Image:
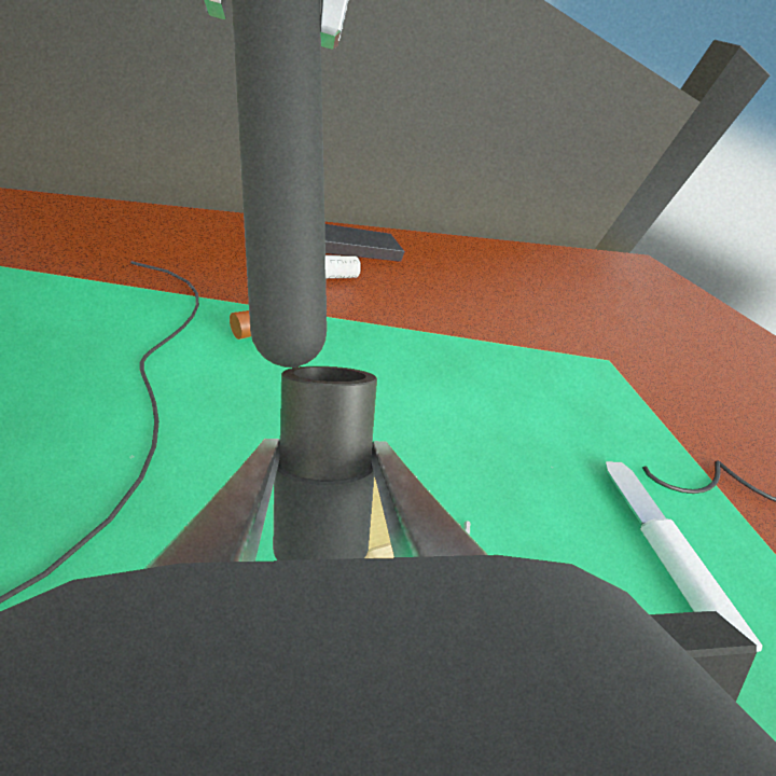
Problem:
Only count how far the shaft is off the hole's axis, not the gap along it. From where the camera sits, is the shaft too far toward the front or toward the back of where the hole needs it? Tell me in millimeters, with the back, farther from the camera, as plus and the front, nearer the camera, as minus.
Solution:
-3.1 mm

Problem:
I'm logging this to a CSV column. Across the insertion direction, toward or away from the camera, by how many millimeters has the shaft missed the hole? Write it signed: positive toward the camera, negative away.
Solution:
3.1

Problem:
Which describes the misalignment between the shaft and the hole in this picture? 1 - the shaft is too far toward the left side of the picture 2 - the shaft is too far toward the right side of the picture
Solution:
1

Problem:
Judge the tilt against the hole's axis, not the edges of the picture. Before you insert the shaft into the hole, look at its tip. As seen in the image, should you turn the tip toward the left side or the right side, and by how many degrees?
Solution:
The left side, 4 degrees

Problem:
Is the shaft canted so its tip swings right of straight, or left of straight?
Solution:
Right

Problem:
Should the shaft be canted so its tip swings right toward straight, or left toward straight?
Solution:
Left

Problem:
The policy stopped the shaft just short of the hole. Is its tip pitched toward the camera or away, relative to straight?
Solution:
Its tip is pitched toward the camera.
